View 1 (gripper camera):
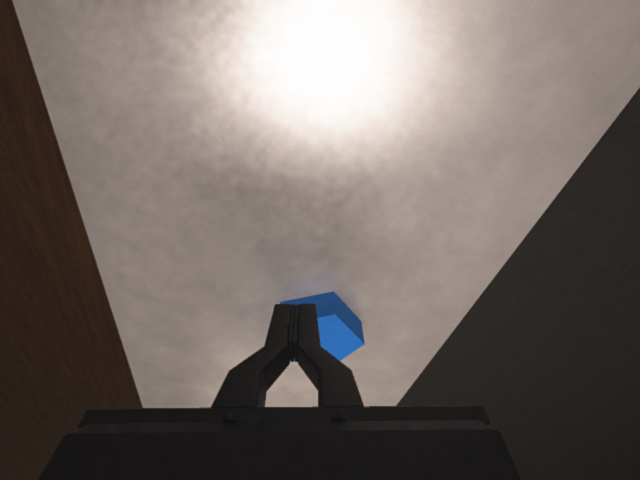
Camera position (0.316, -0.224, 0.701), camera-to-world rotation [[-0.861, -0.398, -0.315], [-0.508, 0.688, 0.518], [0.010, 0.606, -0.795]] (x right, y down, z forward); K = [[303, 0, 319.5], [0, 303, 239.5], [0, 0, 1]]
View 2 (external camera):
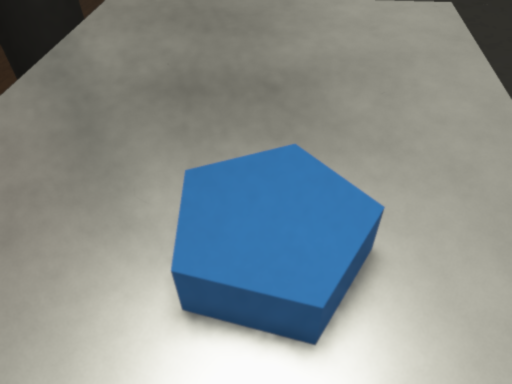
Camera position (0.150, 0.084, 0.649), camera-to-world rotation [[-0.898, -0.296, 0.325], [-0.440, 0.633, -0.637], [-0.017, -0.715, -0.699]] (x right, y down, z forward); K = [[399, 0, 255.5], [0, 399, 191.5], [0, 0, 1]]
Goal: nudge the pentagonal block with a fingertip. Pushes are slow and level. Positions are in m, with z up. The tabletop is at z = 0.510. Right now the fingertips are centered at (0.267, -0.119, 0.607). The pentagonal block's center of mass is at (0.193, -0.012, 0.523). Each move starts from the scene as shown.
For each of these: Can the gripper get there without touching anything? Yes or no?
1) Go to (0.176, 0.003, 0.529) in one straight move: No
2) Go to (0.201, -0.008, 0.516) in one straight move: No
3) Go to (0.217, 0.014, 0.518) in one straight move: No
